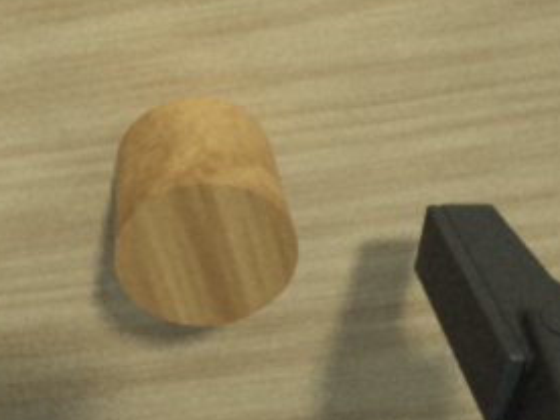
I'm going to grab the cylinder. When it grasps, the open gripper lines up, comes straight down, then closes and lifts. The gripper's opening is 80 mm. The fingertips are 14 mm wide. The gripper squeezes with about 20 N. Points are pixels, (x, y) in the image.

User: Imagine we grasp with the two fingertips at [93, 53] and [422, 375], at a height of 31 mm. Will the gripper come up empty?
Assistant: Yes
